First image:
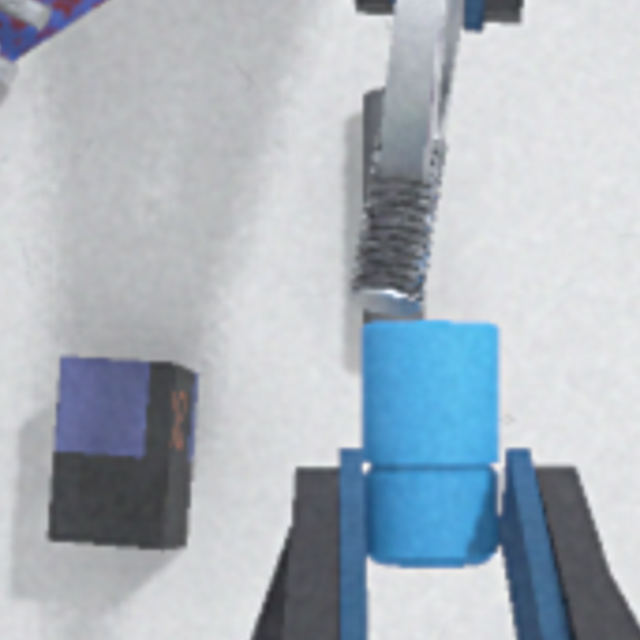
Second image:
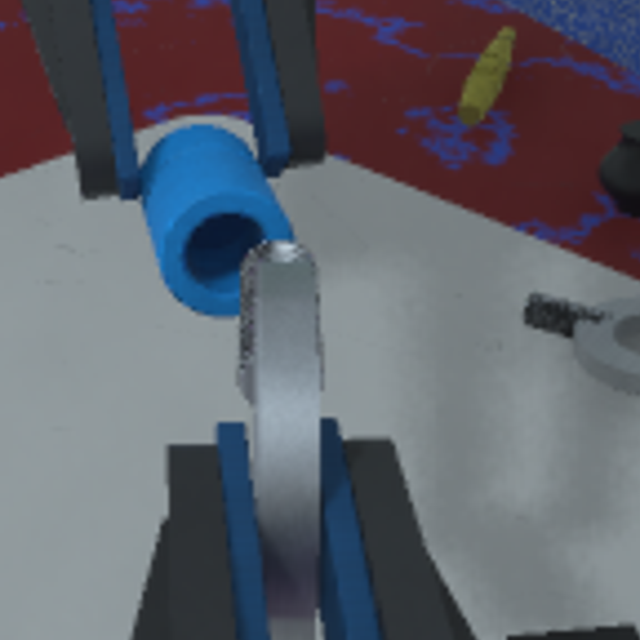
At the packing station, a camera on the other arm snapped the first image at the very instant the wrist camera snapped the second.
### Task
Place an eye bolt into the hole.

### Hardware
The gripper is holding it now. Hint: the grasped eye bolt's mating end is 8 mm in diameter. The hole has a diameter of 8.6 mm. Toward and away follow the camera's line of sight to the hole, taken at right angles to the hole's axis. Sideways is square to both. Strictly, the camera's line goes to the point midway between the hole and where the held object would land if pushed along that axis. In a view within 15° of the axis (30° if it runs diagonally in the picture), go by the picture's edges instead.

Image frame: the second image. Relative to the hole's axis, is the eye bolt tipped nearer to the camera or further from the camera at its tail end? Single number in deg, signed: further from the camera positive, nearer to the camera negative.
8
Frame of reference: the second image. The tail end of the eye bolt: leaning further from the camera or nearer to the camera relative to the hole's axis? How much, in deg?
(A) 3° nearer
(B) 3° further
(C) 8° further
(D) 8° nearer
C
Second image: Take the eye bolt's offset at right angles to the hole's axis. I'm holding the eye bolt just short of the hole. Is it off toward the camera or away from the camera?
It's off away from the camera.
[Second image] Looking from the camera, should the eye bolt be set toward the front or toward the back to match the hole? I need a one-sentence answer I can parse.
It should be set toward the front.
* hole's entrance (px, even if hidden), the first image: (430, 324)
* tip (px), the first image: (384, 305)
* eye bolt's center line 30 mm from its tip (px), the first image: (428, 43)
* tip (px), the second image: (278, 270)
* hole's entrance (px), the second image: (228, 255)
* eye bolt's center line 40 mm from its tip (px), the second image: (284, 547)
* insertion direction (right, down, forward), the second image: [-0.10, -0.42, 0.90]
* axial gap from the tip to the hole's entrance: 2.1 mm
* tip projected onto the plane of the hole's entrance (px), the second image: (274, 263)
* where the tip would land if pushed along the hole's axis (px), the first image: (384, 325)
